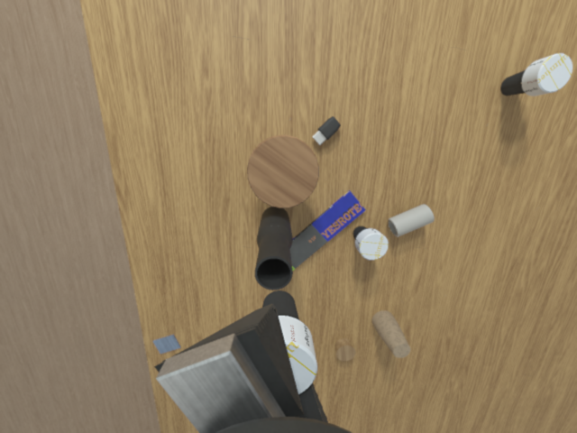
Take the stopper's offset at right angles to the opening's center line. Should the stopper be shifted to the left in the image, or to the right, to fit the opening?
It should be shifted to the left.

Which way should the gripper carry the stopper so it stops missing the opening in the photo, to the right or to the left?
It should carry it to the left.

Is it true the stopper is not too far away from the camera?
No

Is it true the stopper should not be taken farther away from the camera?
Yes

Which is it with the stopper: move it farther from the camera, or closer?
Move it closer to the camera, 8 mm.
